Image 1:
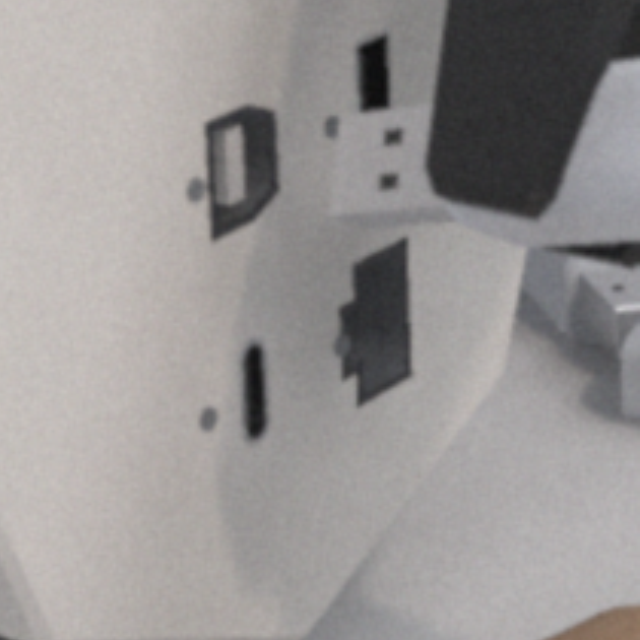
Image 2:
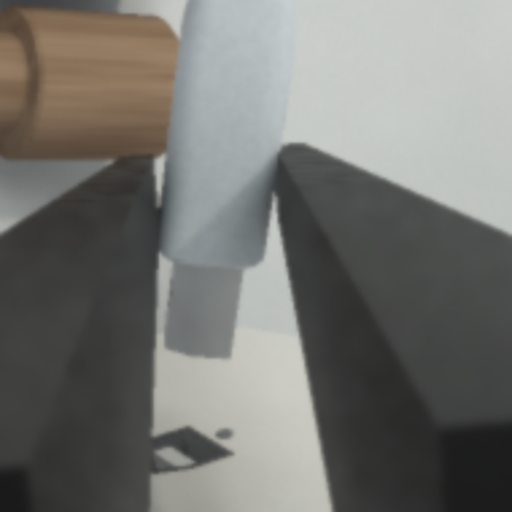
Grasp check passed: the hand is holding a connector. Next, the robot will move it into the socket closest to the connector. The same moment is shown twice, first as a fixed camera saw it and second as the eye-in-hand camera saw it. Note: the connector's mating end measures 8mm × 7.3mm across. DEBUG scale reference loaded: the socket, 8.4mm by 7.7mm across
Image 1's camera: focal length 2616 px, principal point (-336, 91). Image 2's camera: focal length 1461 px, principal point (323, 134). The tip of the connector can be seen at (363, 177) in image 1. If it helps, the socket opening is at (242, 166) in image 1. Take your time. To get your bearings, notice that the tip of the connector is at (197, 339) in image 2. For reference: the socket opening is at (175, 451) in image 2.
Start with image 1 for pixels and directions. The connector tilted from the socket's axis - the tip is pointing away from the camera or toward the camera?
away
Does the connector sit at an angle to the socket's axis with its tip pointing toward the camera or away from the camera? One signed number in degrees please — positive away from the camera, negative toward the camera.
8.5
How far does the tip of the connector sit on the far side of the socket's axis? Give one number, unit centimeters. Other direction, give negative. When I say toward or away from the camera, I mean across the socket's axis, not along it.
-0.32
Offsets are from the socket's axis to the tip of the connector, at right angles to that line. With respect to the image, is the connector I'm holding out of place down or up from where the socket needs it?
up
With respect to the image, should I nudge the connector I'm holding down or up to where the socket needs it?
down
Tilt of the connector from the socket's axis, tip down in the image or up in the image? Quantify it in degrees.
down, 12.3°
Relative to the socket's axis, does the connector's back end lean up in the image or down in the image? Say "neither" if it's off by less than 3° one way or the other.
up
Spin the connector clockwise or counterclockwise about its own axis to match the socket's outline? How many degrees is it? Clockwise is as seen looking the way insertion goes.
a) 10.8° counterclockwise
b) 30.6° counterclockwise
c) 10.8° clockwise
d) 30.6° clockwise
b
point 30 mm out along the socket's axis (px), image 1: (576, 228)
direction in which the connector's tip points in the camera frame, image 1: [-0.58, 0.10, 0.81]
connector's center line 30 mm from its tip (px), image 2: (230, 90)
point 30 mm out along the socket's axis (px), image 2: (157, 196)
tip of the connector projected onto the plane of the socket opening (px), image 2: (204, 450)
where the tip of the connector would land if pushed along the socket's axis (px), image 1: (222, 151)
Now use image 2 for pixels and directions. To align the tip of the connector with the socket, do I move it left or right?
left
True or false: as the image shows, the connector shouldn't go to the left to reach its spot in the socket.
False
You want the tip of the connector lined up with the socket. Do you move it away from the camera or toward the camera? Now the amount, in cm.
away, 0.05 cm
